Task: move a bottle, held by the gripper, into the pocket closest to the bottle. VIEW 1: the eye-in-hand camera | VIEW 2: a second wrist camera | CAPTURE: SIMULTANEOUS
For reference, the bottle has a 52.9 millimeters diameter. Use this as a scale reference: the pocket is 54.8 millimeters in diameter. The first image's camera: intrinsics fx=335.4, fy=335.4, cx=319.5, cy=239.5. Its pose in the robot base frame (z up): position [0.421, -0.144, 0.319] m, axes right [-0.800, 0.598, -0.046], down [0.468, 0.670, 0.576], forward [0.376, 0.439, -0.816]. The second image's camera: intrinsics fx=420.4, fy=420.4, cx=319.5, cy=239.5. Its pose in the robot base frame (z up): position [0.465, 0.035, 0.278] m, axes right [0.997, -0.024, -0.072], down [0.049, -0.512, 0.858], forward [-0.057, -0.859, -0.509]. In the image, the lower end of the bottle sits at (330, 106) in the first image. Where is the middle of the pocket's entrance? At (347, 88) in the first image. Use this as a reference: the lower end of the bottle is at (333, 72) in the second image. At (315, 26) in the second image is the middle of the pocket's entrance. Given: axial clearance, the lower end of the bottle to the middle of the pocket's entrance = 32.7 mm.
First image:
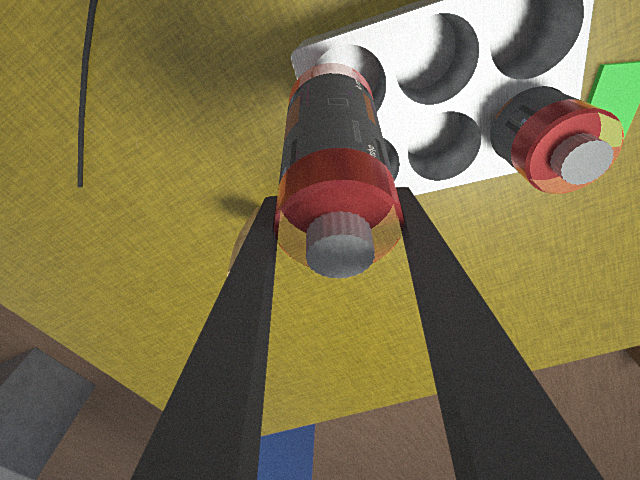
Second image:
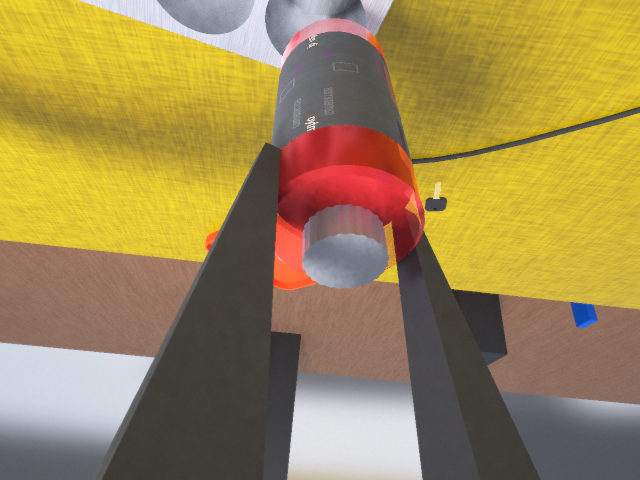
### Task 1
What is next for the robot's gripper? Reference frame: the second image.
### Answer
Swing the bottle's rear end 3° left and 12° to the far side, pivoting on its leading end. Shift the bottle 11.5 mm left and 2.3 mm to the near side. Then slide it straight in.
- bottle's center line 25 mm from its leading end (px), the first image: (331, 126)
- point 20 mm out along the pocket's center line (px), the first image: (347, 95)
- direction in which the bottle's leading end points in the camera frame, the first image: [-0.01, -0.74, 0.68]
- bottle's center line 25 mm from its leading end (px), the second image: (334, 97)
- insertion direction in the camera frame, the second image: [0.07, -0.86, 0.51]
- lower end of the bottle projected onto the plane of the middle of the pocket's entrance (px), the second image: (336, 33)
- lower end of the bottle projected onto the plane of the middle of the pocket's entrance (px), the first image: (331, 94)
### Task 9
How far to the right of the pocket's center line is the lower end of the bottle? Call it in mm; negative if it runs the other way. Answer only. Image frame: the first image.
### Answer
-11.1
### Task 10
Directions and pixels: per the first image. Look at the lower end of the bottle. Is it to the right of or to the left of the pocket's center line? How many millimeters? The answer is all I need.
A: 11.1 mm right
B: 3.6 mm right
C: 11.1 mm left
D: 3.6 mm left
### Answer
C
